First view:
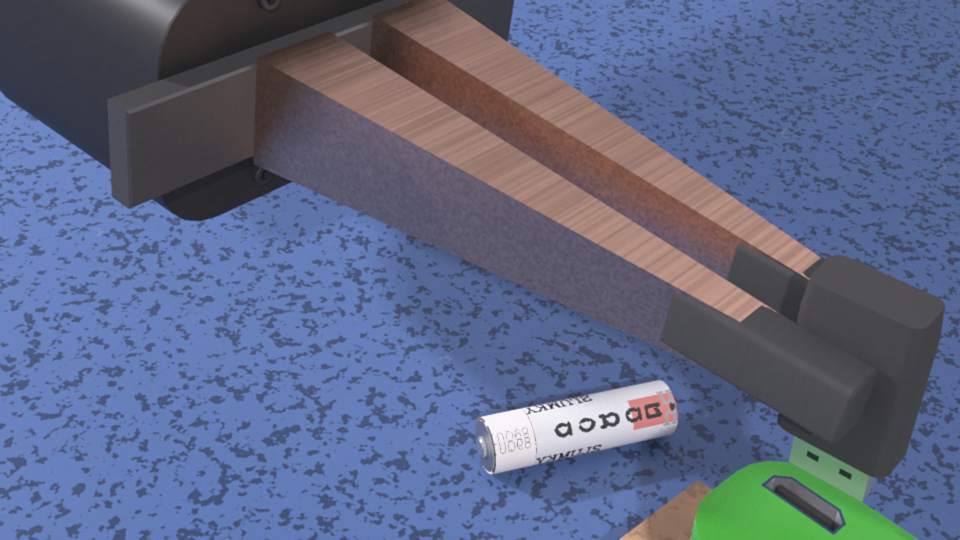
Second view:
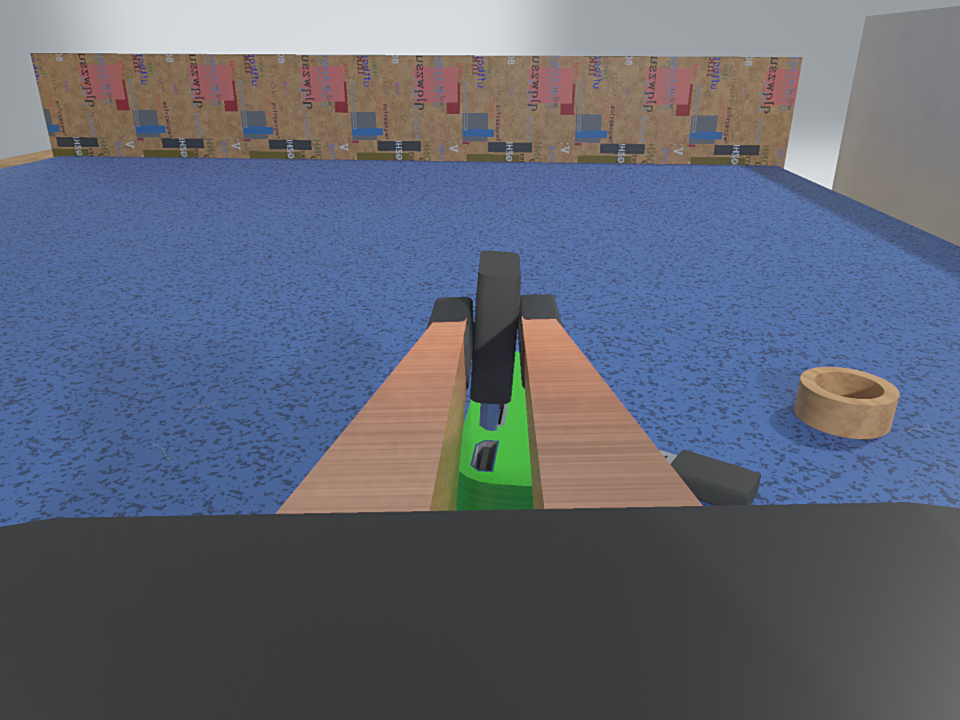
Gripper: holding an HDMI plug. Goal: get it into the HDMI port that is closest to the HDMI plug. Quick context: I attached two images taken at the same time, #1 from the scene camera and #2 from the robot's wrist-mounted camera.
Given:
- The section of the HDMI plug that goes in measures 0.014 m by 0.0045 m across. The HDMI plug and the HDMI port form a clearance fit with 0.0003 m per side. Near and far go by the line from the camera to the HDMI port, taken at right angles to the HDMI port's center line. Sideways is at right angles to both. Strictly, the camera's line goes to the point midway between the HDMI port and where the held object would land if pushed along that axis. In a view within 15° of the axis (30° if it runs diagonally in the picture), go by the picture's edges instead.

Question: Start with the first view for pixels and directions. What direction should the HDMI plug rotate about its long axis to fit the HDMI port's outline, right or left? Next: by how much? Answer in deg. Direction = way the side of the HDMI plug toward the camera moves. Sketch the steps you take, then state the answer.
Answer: Across its tip, its midline runs from (795, 455) to (868, 495)
Matched to the HDMI port, that would run from (797, 453) to (866, 497)
So it's rolled about 6° right
So: Left, 6°

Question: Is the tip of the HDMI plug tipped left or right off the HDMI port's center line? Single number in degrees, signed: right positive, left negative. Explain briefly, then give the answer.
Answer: Tip at (831, 475)
30 mm back along its center line: (863, 343)
If it were straight, that would be at (873, 341)
The difference has a component of 8.4 px left
At about 6.61 px/mm, that's 8.4 / 6.61 = 1.3 mm
Its top leans asin(1.3 / 30) = 2° that way, so its tip points right
So: 2

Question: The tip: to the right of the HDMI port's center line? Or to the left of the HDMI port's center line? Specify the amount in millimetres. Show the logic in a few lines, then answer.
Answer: Tip at (831, 475), HDMI port at (806, 501)
Gap along the axis ≈ 9.4 mm
Pushed straight in, it lands at (819, 512)
Its miss has a component of 15.6 px right
Scale that way ≈ 5.9 px/mm
Offset = 15.6 / 5.9 = 2.6 mm
So: Right, 2.6 mm

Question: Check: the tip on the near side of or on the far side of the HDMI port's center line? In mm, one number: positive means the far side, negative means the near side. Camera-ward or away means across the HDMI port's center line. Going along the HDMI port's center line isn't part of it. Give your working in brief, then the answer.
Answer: The first view: tip at (831, 475), HDMI port at (806, 501)
The second view: tip at (488, 417), HDMI port at (484, 455)
Let g be the gap along the axis, d the offset away from the first view's camera, and s the offset to the right in the first view
s ≈ 2.6 mm
In the first view it looks 5.6 mm out along the axis: 0.72 g + 0.69 d - 0.01 s = 5.6
In the second view it looks 9.6 mm out along the axis: 0.86 g - 0.15 d + 0.49 s = 9.6
Solving: g = 9.4 mm, d = -1.6 mm
So: -1.6

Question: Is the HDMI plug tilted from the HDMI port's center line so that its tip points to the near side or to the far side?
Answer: Far side

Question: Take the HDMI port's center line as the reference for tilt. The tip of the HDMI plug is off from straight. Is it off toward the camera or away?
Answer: away
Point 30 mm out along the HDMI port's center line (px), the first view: (845, 374)
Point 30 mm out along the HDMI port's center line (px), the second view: (485, 346)
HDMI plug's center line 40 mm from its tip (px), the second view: (499, 266)
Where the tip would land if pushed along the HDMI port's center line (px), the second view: (488, 449)
